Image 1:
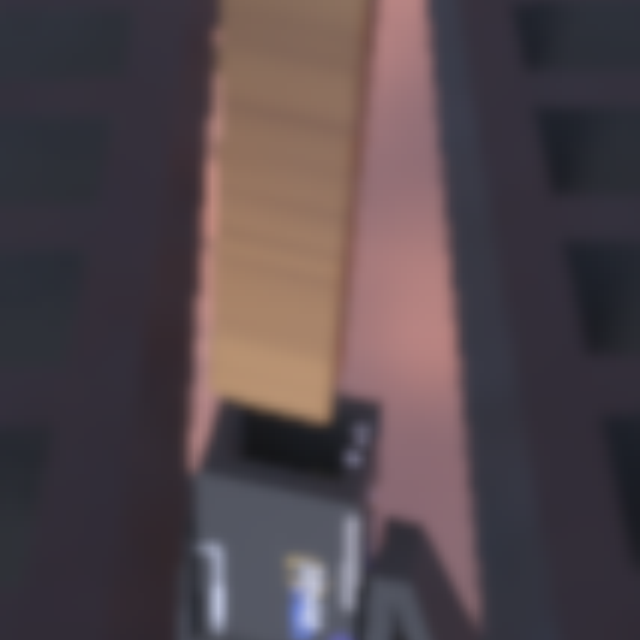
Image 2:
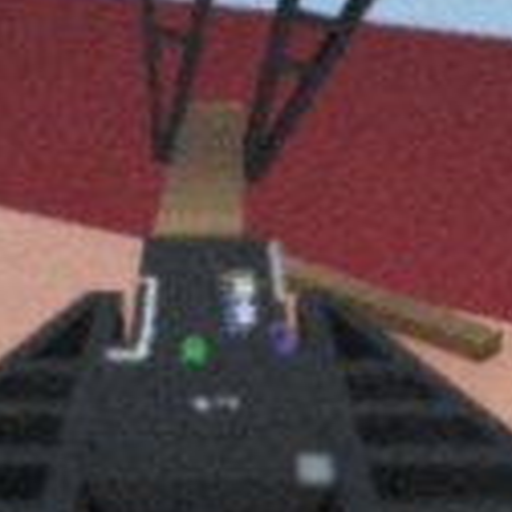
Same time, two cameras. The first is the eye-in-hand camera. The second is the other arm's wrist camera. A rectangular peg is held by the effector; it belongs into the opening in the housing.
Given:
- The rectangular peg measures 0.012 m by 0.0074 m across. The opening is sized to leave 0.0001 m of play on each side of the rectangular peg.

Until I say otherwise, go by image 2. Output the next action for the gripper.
Swing the rectangular peg's rear end 4° towards the camera, pivoting on its leading end. Move the rectangular peg 1.5 mm right and 0.7 mm towards the camera. Then guide it straight in.

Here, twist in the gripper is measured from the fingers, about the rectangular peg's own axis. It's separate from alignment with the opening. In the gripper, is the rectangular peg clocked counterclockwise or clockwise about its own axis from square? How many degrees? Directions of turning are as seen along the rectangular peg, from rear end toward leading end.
15° clockwise
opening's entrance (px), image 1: [291, 435]
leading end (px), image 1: [277, 375]
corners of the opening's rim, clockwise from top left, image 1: [242, 390], [358, 415], [341, 483], [222, 456]
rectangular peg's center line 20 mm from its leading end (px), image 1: [286, 238]
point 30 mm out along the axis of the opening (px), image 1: [292, 249]
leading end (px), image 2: [198, 259]
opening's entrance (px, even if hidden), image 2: [210, 280]
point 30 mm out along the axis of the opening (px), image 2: [210, 202]
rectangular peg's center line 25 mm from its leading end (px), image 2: [204, 207]
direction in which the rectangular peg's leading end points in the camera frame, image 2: [-0.03, 0.38, -0.93]
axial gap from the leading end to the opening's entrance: 8.9 mm
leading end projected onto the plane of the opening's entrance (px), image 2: [197, 285]
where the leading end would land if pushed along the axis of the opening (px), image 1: [278, 426]

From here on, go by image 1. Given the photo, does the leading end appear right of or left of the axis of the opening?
left

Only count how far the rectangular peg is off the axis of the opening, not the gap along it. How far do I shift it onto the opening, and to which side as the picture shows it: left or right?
1.3 mm to the right
